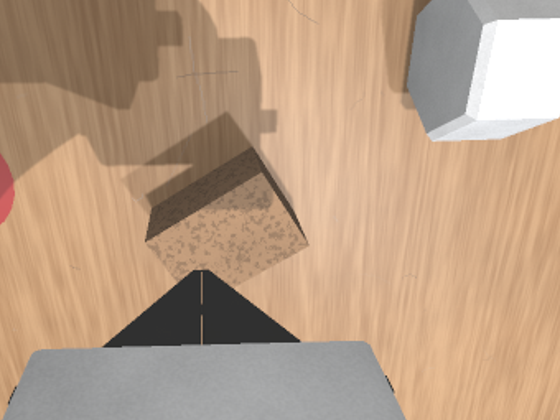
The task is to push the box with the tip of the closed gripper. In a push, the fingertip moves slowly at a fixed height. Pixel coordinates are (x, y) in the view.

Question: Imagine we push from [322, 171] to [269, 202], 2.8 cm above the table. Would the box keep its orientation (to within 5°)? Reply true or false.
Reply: true
